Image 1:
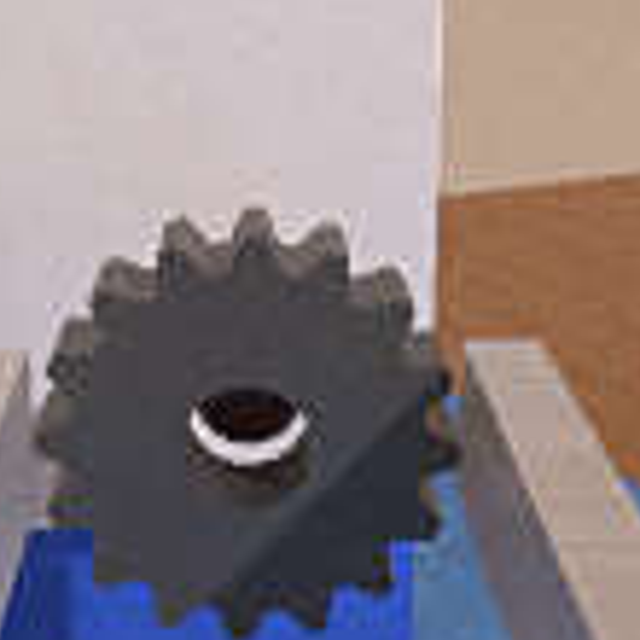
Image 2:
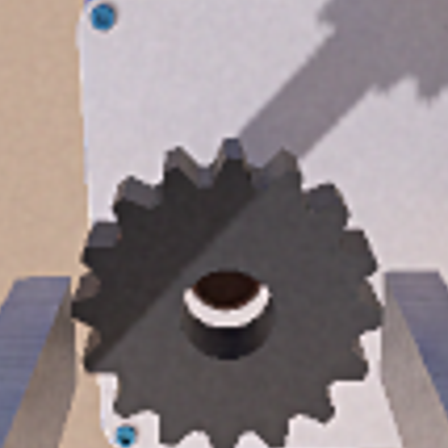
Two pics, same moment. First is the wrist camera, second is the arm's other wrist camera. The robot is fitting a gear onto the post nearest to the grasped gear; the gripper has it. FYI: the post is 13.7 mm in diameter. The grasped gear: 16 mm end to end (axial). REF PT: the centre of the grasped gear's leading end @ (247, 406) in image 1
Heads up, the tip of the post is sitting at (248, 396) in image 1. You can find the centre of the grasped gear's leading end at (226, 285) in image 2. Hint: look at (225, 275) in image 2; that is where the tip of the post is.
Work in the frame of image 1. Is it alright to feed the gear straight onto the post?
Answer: Yes. It's lined up and straight, so push it straight on.
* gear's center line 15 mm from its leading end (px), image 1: (247, 447)
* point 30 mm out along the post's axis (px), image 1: (248, 482)
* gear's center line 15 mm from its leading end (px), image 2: (227, 313)
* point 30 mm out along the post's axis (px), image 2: (227, 331)
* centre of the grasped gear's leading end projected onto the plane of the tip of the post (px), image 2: (226, 277)
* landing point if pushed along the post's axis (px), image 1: (247, 393)
